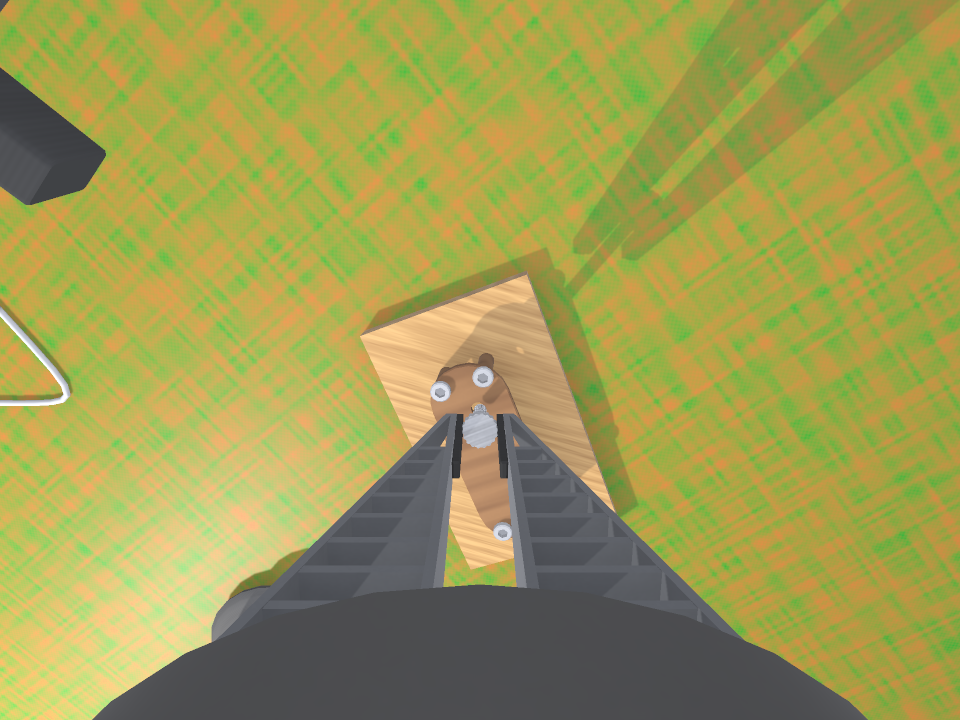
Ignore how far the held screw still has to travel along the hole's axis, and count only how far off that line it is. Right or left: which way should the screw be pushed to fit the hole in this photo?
It should be pushed to the left.
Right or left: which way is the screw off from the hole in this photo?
It's off to the right.
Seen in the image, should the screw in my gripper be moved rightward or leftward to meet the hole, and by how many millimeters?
Leftward, 1 mm
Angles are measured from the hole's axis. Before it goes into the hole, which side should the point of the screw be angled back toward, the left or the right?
It should be angled back toward the right.
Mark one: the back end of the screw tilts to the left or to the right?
right
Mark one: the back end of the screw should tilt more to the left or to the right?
left
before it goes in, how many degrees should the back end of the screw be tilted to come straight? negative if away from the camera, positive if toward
-11°
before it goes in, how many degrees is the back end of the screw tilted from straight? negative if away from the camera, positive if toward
+11°
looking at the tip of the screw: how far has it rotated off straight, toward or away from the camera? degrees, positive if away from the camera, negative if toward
+11°
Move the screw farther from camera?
Yes
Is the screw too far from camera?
No
